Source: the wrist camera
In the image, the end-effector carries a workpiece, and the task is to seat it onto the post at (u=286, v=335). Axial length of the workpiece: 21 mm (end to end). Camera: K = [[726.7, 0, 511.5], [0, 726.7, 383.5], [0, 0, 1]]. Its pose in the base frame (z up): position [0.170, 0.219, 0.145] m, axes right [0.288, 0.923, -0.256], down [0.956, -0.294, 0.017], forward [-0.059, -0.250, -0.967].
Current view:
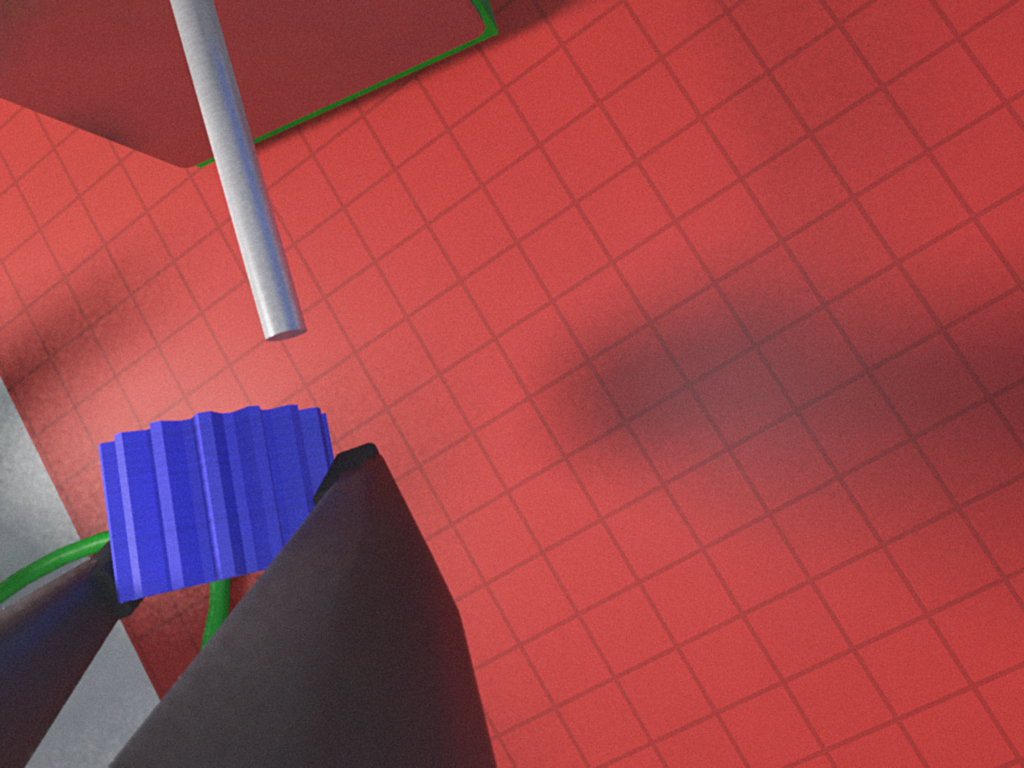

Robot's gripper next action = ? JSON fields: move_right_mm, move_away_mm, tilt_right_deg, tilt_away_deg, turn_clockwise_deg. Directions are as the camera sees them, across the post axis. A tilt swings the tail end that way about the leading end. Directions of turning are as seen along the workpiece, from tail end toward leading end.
{"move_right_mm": 12.0, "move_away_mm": -18.5, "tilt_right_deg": 6, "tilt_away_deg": 5, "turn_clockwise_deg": 0}
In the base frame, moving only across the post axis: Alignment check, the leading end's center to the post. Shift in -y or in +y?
+y
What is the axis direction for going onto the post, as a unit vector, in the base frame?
[-1.00, 0.00, 0.00]
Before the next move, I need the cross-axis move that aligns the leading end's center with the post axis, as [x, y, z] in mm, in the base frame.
[0.0, 20.2, 8.7]
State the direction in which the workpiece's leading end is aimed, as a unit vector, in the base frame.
[-0.99, 0.03, -0.13]
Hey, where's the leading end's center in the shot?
(218, 432)
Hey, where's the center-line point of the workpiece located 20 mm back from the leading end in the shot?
(239, 567)
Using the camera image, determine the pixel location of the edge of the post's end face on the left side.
(266, 340)
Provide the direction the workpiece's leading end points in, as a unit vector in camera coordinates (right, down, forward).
[-0.22, -0.96, 0.18]
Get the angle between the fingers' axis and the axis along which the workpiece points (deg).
62 deg
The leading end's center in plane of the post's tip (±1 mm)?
No
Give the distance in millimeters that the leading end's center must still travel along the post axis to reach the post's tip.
8.1 mm
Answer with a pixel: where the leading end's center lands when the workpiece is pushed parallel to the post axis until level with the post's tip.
(204, 380)
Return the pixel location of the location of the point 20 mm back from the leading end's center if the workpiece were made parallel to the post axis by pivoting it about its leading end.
(254, 563)
